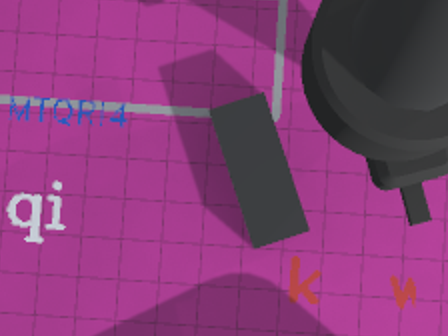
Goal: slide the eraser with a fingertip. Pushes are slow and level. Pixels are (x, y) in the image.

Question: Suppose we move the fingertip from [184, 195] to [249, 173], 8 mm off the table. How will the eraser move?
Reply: It slides along with almost no turn.
